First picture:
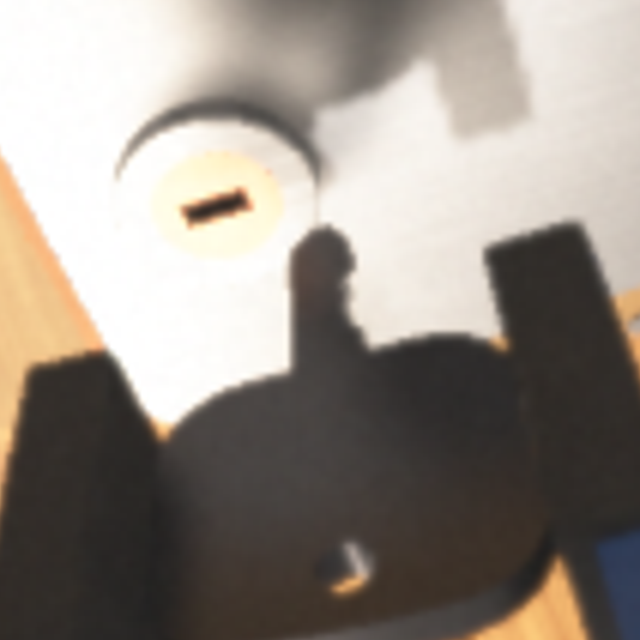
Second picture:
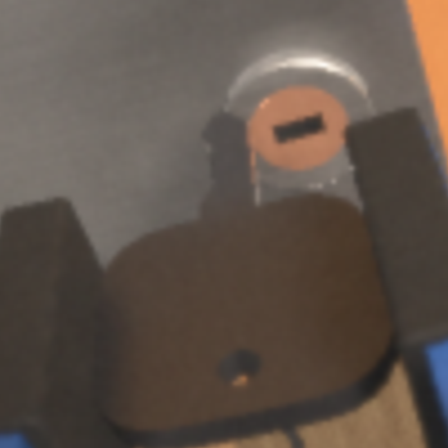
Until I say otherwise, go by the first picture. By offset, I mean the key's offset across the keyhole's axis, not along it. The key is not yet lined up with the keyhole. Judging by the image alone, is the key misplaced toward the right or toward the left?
Toward the right
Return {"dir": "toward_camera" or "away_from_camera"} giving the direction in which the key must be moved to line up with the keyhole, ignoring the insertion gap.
{"dir": "toward_camera"}
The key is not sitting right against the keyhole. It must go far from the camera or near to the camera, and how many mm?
Near to the camera, by 2.6 mm.
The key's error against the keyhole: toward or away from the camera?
Away
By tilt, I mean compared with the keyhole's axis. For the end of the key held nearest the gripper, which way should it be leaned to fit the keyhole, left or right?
right
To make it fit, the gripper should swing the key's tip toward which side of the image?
Left
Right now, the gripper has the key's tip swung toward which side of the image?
Right
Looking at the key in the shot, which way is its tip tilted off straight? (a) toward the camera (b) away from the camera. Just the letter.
b
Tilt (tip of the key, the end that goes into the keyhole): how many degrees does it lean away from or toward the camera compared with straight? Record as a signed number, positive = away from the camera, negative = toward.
3°
